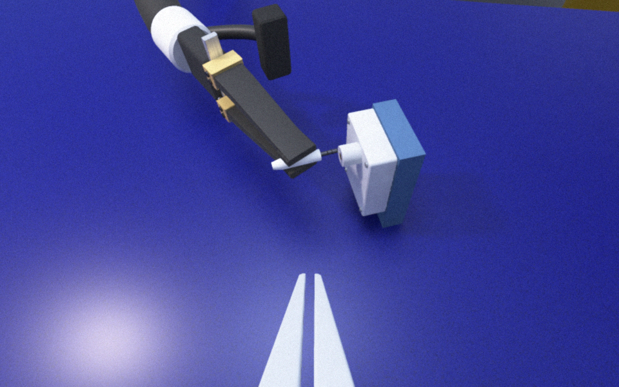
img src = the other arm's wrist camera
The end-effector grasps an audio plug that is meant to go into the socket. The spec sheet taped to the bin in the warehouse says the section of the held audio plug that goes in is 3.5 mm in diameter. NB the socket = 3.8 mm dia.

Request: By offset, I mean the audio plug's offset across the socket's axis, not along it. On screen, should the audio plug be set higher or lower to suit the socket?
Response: lower
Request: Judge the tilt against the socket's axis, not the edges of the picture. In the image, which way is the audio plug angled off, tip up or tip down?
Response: Tip up
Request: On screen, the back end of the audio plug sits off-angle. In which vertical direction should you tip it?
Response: Up
